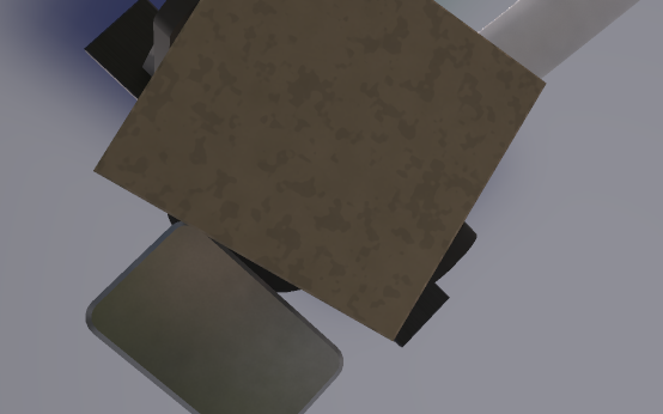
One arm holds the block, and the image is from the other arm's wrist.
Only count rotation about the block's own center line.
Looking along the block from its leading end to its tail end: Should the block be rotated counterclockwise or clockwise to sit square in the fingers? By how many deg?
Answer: clockwise, 13 degrees
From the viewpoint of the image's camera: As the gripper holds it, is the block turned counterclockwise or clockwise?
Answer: counterclockwise
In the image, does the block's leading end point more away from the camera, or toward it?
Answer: toward
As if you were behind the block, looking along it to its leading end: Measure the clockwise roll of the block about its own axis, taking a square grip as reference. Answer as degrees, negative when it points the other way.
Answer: 13
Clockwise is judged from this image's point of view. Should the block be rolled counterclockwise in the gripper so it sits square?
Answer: no
